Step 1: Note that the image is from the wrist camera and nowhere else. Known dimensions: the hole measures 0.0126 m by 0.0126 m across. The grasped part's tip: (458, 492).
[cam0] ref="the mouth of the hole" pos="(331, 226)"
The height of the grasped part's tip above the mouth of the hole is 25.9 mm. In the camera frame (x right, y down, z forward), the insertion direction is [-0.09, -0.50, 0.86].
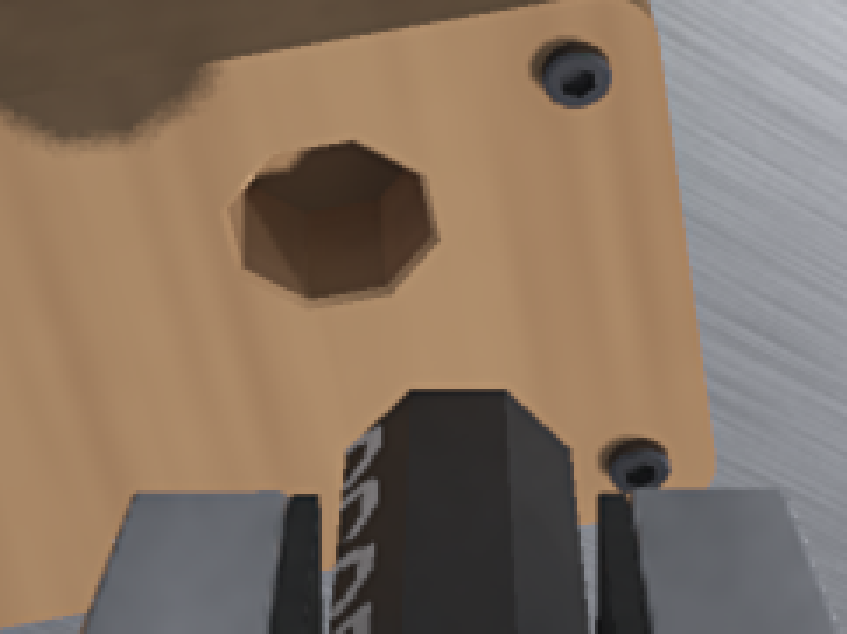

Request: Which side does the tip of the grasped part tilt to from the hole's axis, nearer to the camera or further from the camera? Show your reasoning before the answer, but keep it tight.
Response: If it were straight, the grasped part would be seen about 47° from end-on
It's seen about 29° from end-on
Its tail end leans 47 - 29 = 18° nearer to the camera, so its tip points further from the camera
Final answer: further
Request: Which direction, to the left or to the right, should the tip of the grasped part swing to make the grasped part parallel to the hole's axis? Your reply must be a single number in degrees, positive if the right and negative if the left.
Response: -4
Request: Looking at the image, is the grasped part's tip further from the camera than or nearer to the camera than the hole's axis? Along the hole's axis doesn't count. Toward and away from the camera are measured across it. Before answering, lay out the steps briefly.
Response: Tip at (458, 492), hole at (331, 226)
Gap along the axis ≈ 25.9 mm
Pushed straight in, it lands at (423, 185)
Its miss has a component of 31.8 px nearer to the camera
Scale that way ≈ 11.93 px/mm
Offset = 31.8 / 11.93 = 2.7 mm
Final answer: nearer
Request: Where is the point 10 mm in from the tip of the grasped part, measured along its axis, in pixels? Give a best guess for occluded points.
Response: (459, 592)
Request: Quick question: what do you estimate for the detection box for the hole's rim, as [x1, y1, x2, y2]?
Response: [230, 146, 431, 302]
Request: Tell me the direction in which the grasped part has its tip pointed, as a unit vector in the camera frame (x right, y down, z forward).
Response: [0.00, -0.21, 0.98]
